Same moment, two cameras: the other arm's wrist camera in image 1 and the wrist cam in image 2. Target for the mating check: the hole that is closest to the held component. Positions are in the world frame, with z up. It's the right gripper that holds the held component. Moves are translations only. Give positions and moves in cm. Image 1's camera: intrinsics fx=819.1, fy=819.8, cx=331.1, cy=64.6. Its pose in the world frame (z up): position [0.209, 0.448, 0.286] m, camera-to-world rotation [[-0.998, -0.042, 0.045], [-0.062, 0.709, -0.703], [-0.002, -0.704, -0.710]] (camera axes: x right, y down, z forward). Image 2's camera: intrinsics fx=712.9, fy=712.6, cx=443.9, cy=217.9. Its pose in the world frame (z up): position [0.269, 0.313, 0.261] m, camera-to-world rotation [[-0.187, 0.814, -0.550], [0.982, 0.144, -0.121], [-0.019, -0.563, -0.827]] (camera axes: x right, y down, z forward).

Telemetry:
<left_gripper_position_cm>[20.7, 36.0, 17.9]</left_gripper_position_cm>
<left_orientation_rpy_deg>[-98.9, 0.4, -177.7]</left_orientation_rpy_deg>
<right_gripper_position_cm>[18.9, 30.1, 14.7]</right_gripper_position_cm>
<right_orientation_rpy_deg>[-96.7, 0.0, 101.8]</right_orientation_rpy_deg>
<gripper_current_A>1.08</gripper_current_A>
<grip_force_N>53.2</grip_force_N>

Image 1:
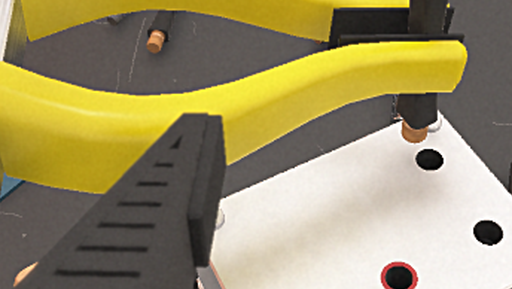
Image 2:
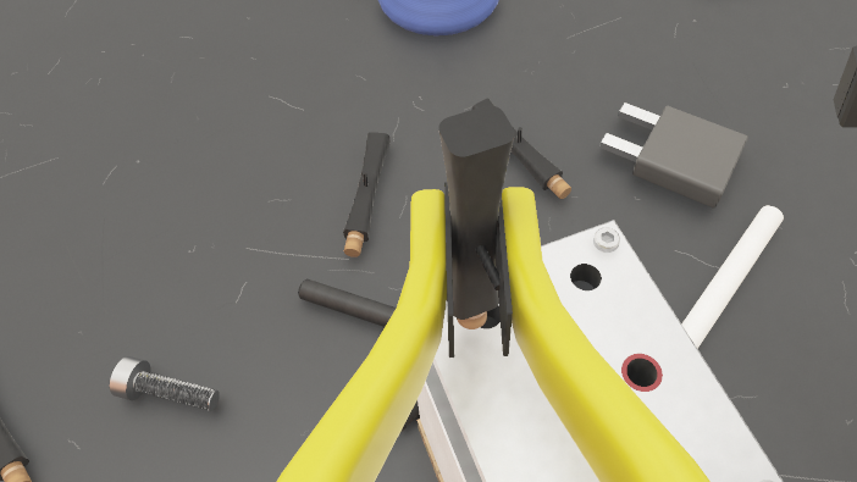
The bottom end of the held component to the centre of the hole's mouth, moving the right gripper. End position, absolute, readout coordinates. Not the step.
[18.4, 30.4, 14.0]
